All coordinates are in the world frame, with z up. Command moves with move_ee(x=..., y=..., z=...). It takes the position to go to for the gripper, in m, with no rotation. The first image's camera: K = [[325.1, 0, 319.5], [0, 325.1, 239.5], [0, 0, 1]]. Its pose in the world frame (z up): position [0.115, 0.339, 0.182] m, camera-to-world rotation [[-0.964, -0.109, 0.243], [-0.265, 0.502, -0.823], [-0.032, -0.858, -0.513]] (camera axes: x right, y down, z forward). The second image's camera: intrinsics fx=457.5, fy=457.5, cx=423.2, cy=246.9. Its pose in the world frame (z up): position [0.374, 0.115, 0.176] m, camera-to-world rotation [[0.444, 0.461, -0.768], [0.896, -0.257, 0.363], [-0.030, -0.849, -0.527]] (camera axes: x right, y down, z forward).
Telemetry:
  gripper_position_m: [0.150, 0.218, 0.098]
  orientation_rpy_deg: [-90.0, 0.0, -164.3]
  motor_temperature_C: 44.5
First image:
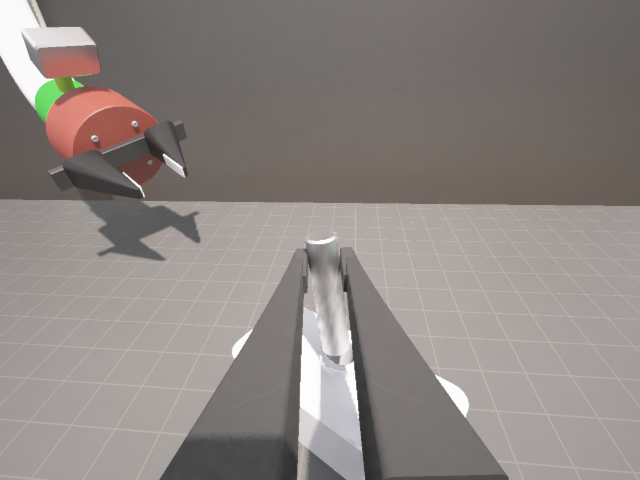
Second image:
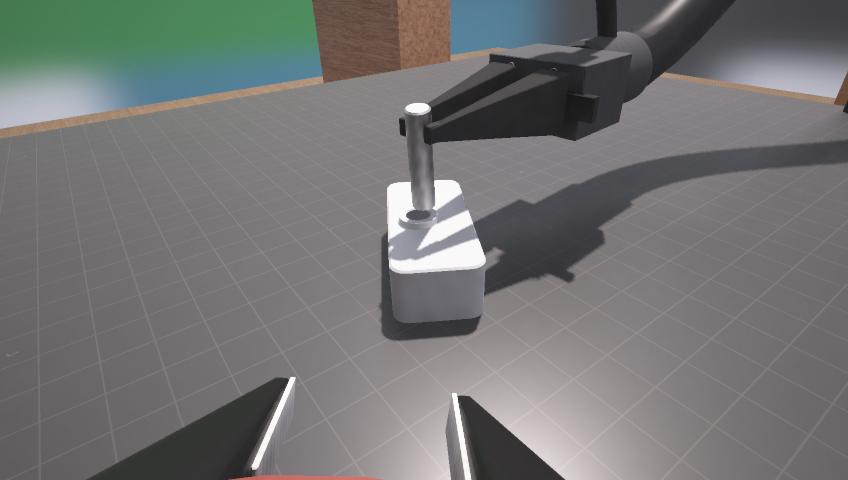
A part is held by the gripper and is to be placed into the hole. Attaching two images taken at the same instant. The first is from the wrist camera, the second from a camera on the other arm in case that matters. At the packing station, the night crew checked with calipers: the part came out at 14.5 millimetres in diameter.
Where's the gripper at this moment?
[0.150, 0.218, 0.098]

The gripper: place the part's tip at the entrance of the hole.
move_ee(x=0.147, y=0.215, z=0.092)

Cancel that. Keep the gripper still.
move_ee(x=0.150, y=0.218, z=0.098)
